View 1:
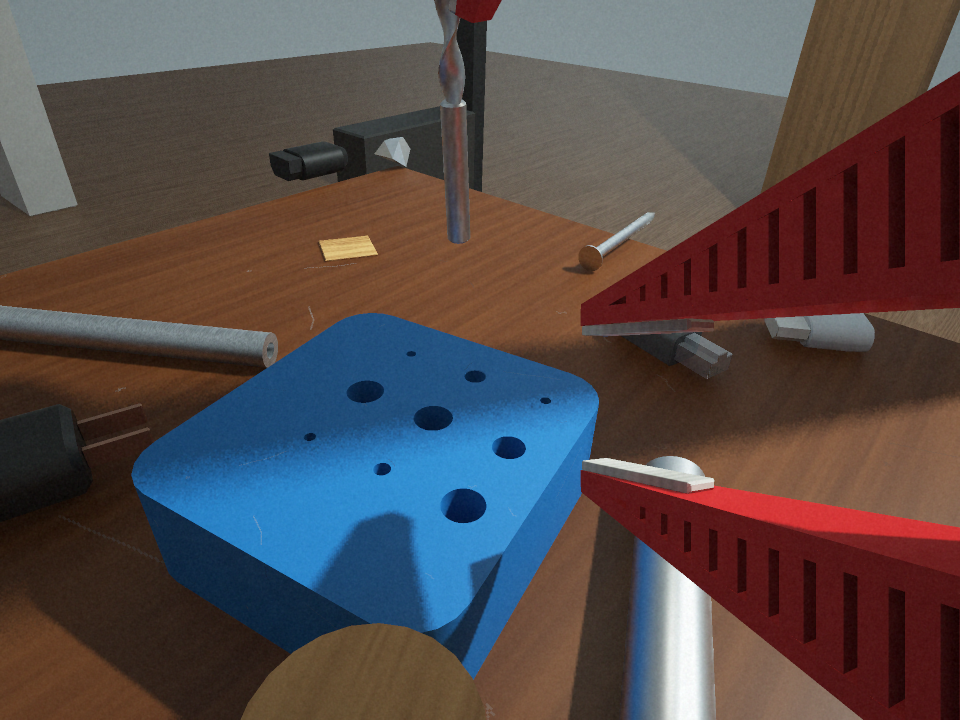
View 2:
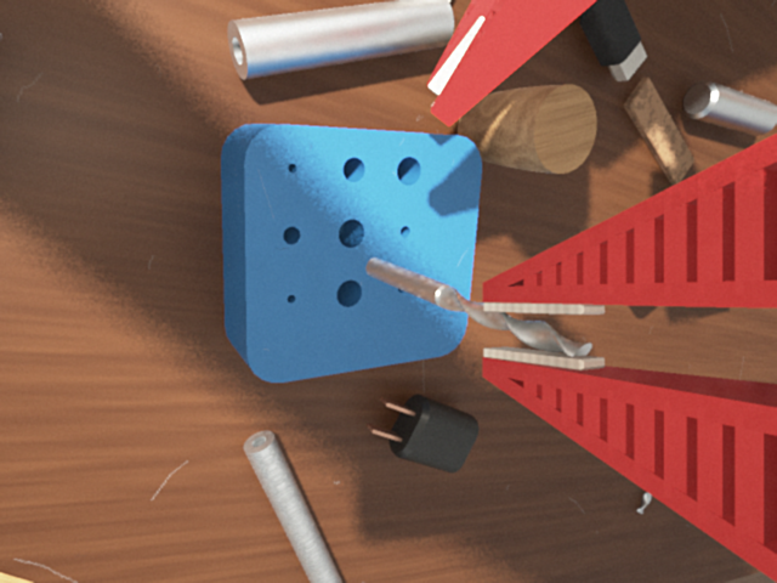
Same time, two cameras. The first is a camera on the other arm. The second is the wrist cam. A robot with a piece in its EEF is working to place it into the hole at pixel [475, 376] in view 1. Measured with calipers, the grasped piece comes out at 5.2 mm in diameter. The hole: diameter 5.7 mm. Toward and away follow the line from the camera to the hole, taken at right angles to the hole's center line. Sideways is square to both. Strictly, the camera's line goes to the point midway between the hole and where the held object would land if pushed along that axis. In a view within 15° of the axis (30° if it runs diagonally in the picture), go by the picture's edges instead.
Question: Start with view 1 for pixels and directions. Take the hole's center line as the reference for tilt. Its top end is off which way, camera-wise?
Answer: Toward the camera.
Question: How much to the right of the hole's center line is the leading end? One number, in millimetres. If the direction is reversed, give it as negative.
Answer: -4.7
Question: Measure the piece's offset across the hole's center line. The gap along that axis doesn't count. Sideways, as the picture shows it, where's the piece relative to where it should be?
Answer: Too far left
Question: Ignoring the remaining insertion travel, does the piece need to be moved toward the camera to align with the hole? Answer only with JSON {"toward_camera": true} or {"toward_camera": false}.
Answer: {"toward_camera": false}
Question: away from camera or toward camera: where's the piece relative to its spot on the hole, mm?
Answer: toward camera, 5.8 mm
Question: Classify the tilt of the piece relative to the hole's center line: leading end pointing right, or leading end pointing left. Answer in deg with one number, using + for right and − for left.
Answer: 3
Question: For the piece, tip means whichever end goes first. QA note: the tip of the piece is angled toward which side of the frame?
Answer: Right
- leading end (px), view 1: (459, 239)
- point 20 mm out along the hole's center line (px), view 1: (477, 311)
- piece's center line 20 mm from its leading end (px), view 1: (455, 151)
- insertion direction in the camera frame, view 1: [-0.03, 0.83, 0.56]
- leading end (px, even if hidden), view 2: (373, 266)
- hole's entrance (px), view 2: (292, 235)
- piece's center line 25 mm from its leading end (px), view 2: (432, 290)
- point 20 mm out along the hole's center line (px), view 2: (315, 247)
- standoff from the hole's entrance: 41.8 mm
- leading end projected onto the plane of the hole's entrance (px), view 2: (313, 238)
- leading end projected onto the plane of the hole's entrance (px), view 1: (457, 388)
